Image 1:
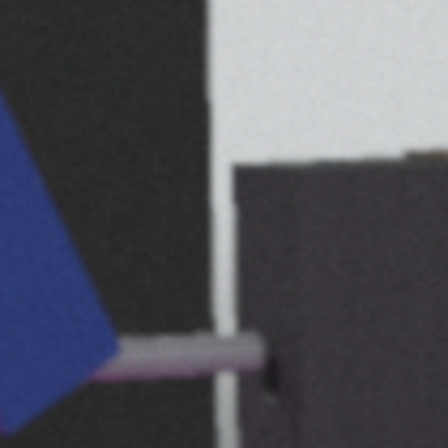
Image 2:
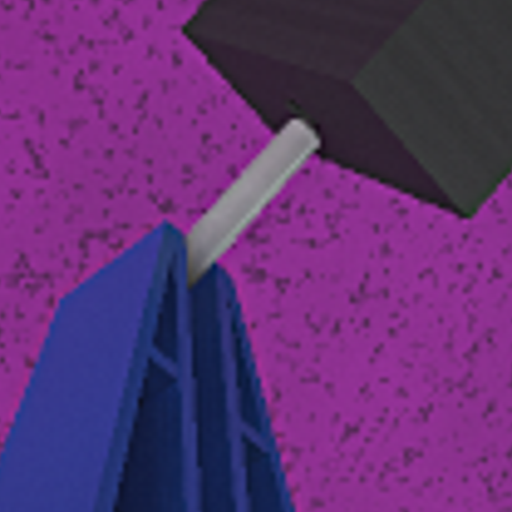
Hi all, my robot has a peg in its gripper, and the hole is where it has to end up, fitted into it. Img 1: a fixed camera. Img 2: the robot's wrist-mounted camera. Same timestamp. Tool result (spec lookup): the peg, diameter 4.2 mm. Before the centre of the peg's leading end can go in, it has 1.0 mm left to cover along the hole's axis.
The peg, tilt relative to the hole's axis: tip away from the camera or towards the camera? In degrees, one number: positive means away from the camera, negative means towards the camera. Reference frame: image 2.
0.0

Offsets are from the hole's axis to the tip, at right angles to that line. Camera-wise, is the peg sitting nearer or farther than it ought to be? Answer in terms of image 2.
nearer

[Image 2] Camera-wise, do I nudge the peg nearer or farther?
farther

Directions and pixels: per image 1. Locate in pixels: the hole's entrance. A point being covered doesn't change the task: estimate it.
[269, 376]

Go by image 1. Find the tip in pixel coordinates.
[260, 351]

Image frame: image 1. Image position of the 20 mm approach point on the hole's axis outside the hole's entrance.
[97, 386]

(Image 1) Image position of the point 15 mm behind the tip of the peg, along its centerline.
[131, 358]

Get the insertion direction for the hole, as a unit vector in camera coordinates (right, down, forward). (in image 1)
[0.97, -0.05, 0.22]

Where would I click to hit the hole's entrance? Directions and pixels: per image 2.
[301, 114]

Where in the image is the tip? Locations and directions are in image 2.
[309, 127]

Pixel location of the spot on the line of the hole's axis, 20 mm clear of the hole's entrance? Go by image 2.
[180, 248]

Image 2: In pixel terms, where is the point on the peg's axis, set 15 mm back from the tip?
[217, 229]

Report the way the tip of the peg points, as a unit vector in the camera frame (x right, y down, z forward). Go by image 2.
[0.68, -0.72, 0.16]

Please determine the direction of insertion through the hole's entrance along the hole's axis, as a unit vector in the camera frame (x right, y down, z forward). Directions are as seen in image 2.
[0.68, -0.72, 0.16]

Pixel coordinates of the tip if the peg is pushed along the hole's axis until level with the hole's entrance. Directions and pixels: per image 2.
[315, 120]

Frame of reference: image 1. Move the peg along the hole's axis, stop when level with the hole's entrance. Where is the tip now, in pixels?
[269, 351]

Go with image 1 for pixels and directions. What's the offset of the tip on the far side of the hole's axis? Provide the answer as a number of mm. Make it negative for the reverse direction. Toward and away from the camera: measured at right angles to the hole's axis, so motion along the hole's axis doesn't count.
-0.6
